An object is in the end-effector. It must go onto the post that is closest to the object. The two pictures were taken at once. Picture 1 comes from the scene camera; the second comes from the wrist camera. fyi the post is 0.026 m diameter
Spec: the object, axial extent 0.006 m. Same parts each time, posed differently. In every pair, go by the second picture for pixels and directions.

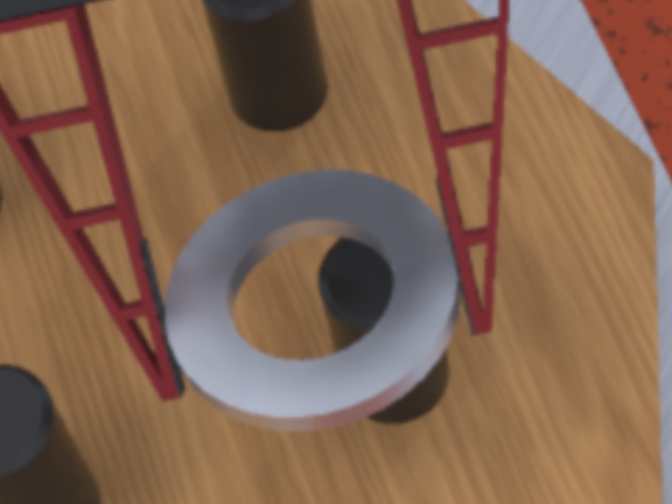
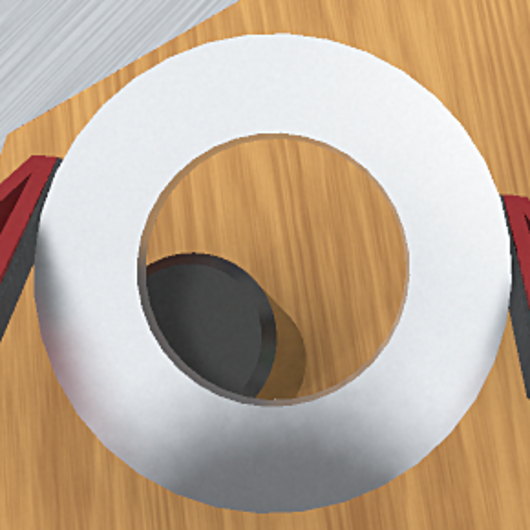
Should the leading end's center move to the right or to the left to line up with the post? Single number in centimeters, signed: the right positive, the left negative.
-1.40
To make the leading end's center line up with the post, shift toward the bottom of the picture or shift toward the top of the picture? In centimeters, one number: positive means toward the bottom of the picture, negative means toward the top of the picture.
+0.88
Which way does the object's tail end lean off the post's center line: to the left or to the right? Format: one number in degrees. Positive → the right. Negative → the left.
+4
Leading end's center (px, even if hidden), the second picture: [276, 267]
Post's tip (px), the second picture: [186, 338]

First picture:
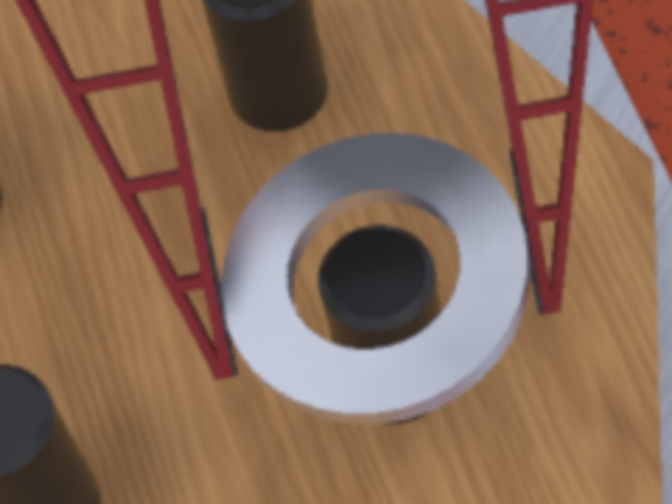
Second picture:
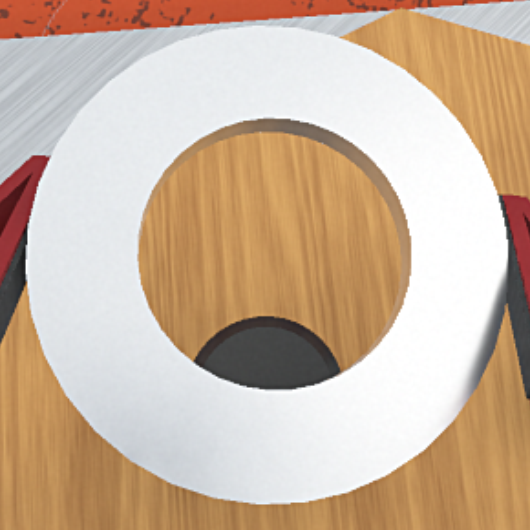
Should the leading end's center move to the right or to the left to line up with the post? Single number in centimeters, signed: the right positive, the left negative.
-0.08
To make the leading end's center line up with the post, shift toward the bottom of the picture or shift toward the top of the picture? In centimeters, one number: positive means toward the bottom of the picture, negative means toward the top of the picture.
+1.67
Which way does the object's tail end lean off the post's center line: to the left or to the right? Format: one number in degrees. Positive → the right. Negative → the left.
+6
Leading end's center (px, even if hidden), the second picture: [273, 257]
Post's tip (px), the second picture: [264, 395]

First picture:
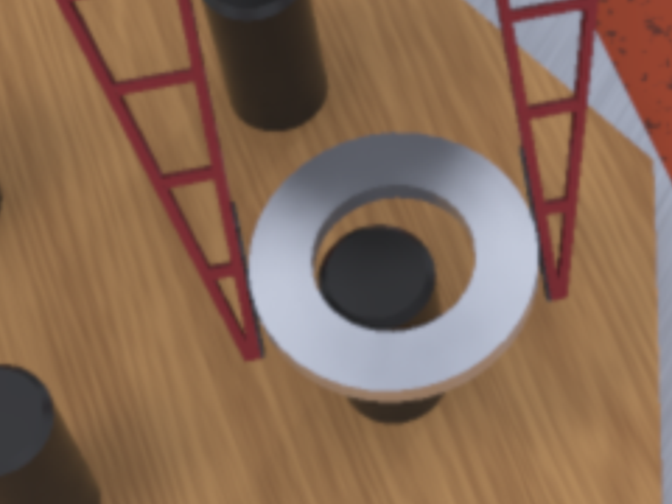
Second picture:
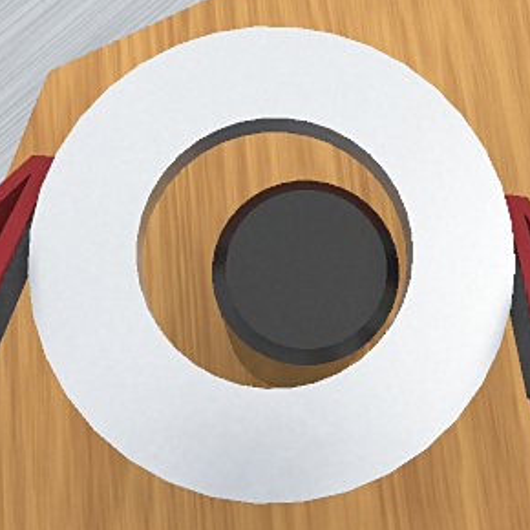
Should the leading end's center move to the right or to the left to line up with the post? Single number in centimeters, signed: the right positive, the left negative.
+0.43
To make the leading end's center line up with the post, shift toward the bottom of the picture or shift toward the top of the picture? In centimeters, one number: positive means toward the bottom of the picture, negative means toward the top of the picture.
+0.11
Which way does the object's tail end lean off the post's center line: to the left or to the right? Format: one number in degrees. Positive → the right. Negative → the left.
0
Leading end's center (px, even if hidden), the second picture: [275, 257]
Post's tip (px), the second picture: [306, 267]

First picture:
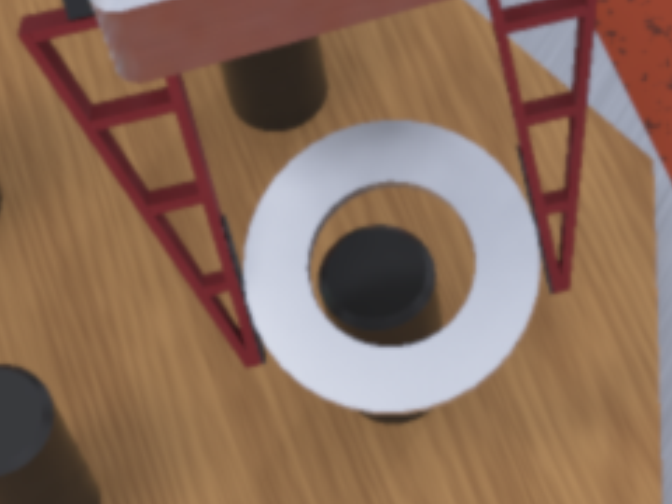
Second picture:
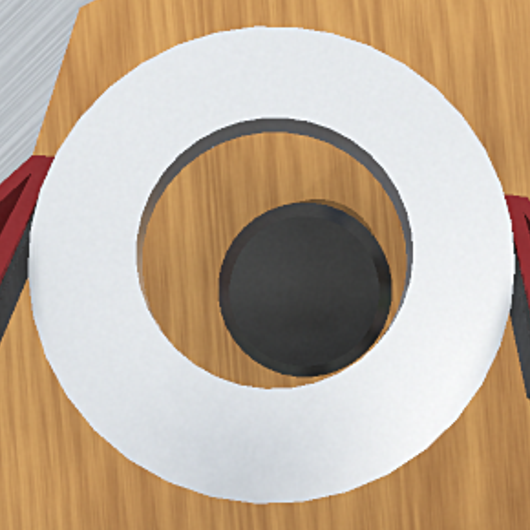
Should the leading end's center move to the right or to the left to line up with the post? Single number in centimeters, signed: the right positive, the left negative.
+0.33
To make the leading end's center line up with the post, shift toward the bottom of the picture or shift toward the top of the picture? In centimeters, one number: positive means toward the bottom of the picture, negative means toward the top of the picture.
+0.58
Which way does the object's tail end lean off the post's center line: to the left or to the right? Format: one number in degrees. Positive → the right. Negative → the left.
+5
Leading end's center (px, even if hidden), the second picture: [275, 257]
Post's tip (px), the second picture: [304, 291]

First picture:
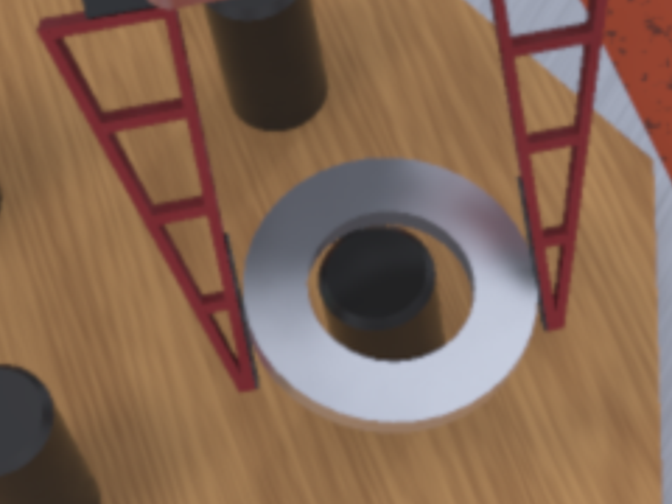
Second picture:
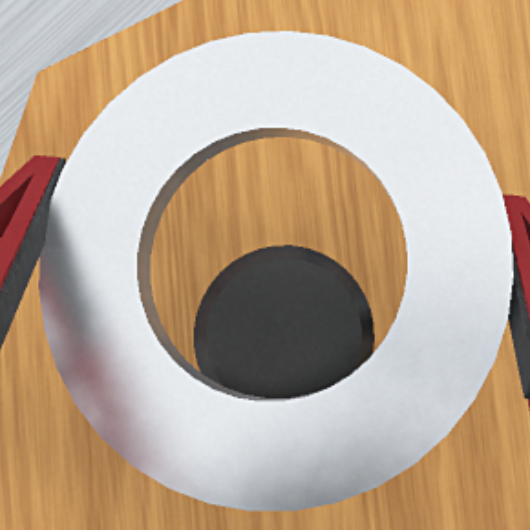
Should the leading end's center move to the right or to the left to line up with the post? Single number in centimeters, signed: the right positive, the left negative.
+0.10
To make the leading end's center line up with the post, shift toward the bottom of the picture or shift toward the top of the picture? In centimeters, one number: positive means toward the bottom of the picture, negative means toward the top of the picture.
+0.98
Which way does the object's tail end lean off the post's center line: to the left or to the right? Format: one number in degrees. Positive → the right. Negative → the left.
-9
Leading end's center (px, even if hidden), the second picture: [277, 264]
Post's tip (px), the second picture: [284, 335]
